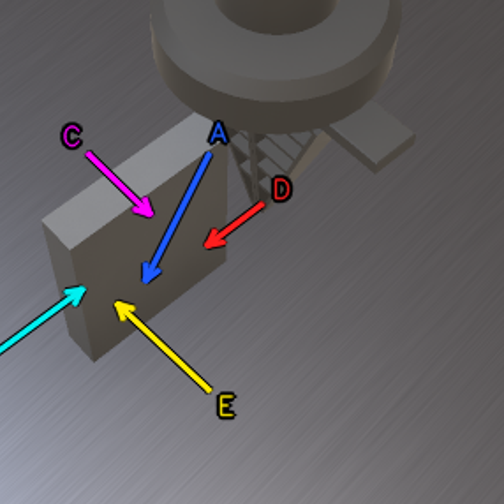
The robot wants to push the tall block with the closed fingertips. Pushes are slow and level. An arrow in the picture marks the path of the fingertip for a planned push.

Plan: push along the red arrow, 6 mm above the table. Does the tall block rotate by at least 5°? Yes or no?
No
